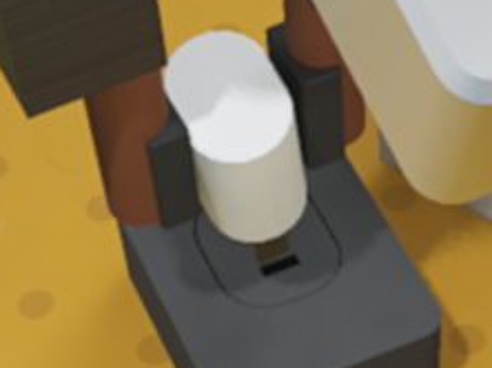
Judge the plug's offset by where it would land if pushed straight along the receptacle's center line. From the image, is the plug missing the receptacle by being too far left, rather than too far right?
Yes
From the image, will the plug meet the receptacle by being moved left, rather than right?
No
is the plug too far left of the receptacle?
yes
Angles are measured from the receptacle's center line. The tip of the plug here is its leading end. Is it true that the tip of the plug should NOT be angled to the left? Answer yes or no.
no
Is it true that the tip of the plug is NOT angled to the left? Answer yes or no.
yes
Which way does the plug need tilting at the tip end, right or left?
Left
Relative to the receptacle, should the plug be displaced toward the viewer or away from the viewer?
Away from the viewer
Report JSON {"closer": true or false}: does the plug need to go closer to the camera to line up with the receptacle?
{"closer": false}
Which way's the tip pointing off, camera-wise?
Away from the camera.
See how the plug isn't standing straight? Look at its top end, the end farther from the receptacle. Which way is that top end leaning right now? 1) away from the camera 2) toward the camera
2
